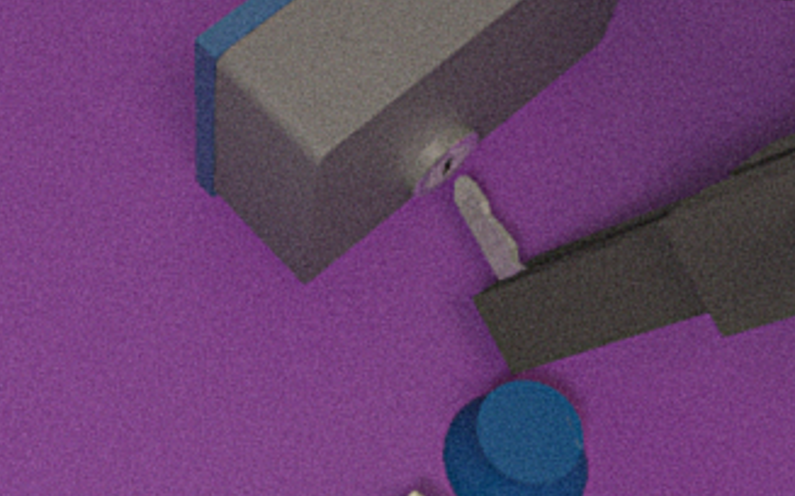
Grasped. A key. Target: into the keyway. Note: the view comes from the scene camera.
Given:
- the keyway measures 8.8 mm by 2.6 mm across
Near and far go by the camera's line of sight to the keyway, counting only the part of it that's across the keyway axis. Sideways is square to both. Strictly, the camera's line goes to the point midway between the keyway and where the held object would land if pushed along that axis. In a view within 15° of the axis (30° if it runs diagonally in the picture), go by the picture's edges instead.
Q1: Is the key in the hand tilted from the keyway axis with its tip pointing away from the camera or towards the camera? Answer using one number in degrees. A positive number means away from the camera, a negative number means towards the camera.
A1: 8
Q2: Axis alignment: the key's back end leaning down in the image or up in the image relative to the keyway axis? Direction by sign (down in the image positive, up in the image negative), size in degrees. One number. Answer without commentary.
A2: 16
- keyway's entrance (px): (447,166)
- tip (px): (460,179)
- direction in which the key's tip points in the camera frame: [-0.36, -0.76, 0.54]
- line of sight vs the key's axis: 69 deg
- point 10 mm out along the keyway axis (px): (476,194)
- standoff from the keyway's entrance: 4.7 mm
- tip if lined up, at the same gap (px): (460,179)
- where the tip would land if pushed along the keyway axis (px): (447,166)
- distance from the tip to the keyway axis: 0.0 mm
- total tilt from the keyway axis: 18 deg
